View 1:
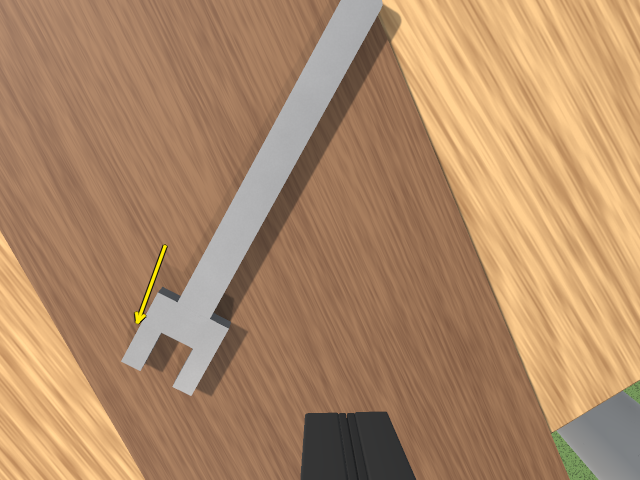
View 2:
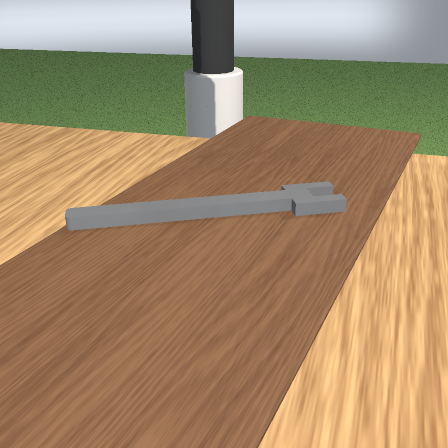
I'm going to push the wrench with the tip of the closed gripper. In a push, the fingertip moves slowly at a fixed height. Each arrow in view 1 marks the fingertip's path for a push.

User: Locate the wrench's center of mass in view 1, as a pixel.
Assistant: [248, 211]
